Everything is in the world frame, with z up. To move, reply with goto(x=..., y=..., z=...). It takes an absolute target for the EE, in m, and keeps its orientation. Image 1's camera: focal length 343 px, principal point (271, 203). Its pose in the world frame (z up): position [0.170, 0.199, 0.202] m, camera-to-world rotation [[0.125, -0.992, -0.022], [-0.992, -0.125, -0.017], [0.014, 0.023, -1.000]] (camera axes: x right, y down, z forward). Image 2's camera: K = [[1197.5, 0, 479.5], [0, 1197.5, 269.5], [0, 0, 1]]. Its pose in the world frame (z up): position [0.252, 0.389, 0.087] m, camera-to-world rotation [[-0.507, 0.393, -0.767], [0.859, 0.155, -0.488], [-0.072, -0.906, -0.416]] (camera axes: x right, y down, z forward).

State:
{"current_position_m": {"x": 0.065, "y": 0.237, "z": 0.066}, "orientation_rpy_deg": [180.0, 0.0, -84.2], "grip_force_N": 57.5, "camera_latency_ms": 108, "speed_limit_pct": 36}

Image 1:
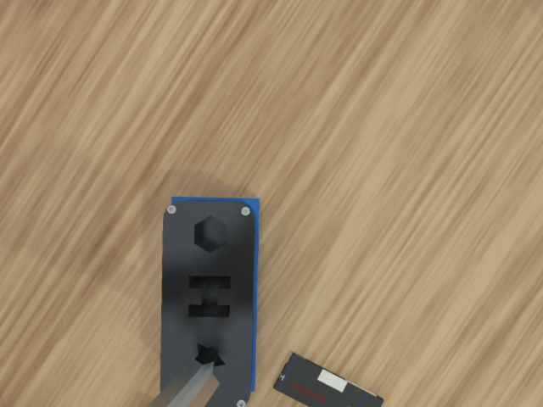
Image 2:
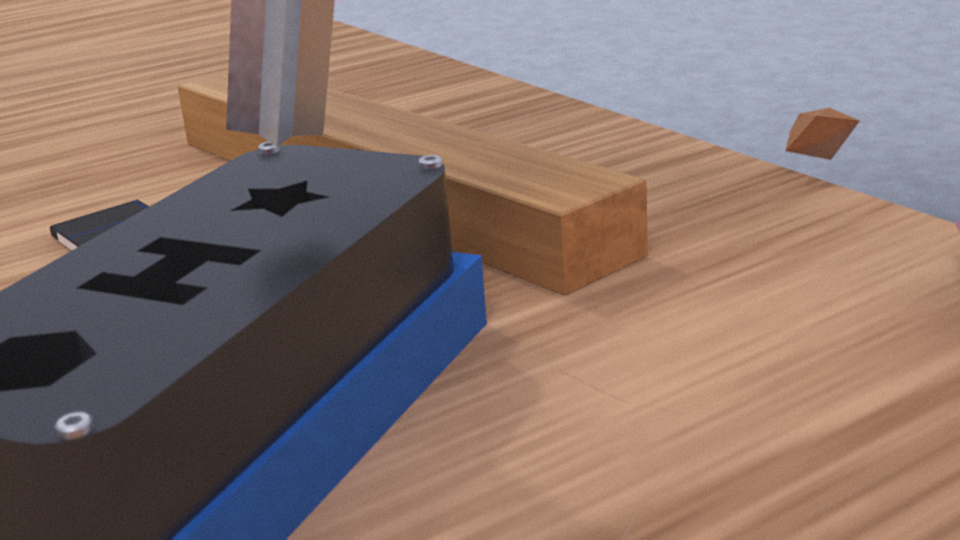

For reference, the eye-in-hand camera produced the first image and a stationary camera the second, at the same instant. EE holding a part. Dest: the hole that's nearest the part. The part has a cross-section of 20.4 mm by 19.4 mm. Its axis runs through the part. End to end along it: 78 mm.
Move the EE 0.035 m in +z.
goto(x=0.065, y=0.237, z=0.101)

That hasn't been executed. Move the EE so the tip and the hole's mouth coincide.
goto(x=0.067, y=0.237, z=0.050)

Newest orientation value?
[180.0, 0.0, -84.2]
